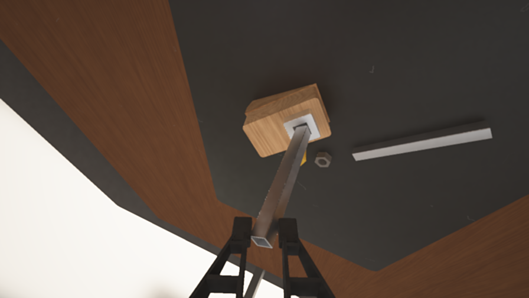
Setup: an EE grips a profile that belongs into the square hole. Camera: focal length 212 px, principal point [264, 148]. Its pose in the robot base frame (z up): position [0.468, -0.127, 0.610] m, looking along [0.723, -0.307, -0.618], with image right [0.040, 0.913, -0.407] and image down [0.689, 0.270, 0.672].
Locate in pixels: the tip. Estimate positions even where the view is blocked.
[303, 131]
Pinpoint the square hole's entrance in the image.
[302, 130]
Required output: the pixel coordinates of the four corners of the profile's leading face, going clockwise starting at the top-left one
[296, 127], [307, 125], [311, 135], [300, 136]
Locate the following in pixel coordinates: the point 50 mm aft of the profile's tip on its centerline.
[286, 175]
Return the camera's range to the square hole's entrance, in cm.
18.4 cm
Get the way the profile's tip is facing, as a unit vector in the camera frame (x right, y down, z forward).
[0.35, -0.65, 0.67]
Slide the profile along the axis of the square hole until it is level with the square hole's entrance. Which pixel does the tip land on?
[303, 129]
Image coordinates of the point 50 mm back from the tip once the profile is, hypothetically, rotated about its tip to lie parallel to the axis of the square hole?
[306, 172]
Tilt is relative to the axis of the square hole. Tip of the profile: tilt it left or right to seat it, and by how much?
Left by 15.0°
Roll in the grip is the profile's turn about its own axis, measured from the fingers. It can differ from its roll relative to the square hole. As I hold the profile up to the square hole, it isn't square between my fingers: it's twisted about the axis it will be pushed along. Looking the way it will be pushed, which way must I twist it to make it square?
Clockwise
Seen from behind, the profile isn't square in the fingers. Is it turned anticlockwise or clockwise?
anticlockwise
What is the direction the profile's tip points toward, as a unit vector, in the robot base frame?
[0.05, -0.06, -1.00]
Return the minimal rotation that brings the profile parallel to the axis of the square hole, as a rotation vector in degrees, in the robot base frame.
[-14, -6, 0]
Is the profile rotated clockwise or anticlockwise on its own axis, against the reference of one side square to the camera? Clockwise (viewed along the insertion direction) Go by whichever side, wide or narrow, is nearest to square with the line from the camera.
anticlockwise
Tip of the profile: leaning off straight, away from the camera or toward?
Toward
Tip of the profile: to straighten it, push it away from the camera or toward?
Away
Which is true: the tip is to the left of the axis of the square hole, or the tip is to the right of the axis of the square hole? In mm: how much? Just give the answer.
right, 1.1 mm
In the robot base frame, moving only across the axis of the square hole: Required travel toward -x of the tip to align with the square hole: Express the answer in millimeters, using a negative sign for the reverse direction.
-1.4
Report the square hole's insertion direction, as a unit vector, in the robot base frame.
[0.15, -0.30, -0.94]
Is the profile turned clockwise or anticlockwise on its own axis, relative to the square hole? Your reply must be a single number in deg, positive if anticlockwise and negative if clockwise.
-1.9
